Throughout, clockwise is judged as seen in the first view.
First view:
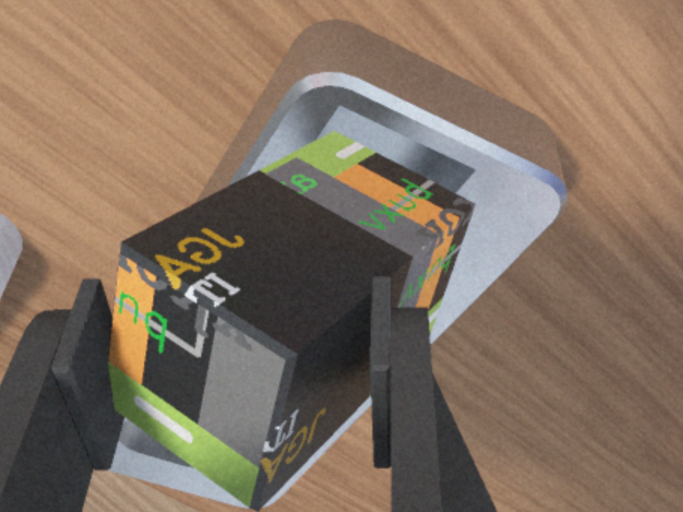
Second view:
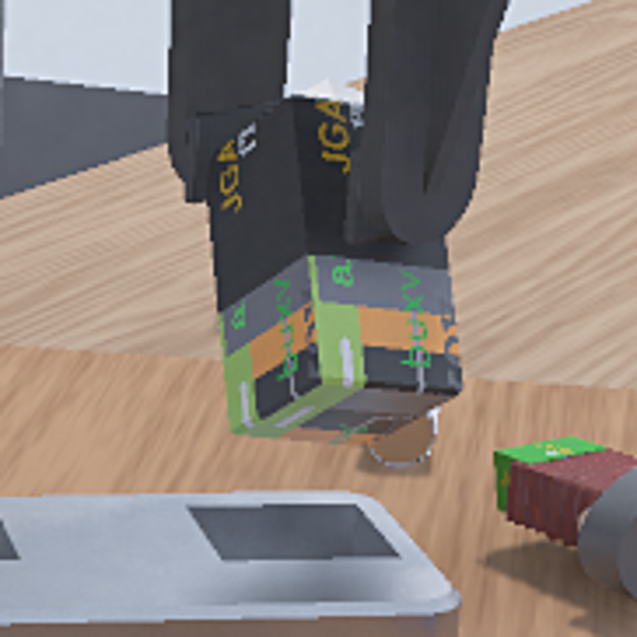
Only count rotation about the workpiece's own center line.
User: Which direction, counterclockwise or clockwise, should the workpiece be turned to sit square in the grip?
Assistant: counterclockwise

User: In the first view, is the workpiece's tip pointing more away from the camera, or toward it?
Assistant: away
